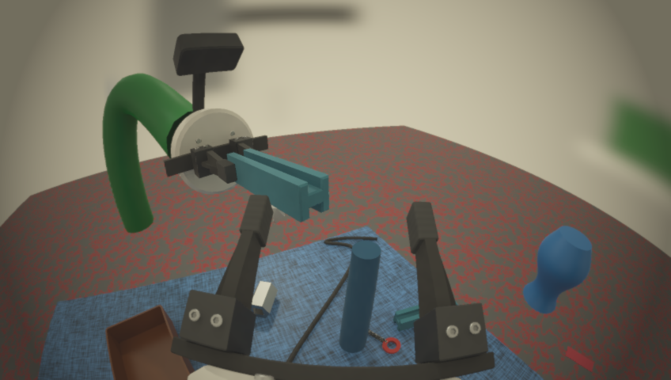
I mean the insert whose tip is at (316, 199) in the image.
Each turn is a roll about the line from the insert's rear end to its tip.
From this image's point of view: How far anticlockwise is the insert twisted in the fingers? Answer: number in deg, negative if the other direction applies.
0
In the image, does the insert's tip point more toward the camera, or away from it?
toward
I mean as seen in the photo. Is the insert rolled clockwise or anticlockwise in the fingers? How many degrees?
0 degrees
